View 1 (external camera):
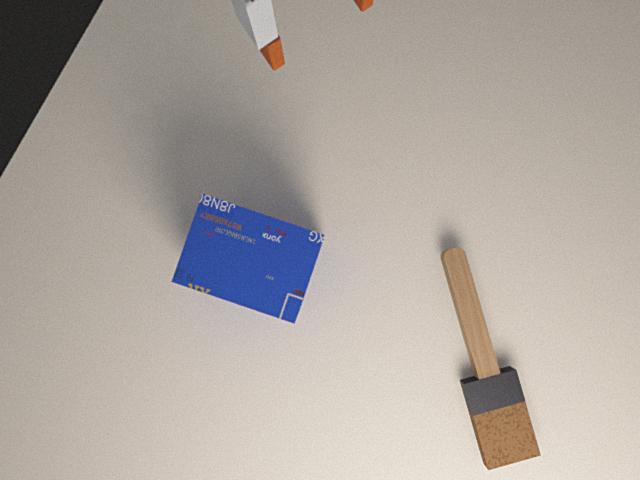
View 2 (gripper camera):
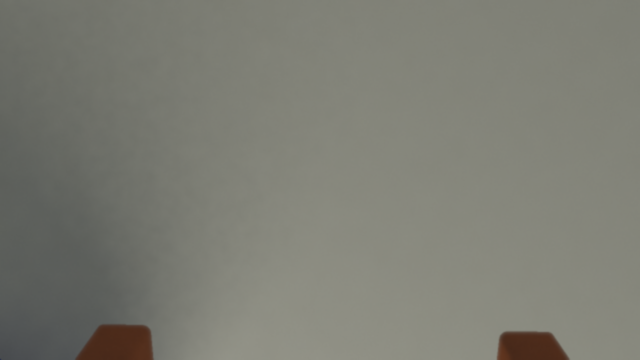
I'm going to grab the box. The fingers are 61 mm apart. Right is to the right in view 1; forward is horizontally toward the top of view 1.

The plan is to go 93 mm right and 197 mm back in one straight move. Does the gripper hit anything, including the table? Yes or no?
No
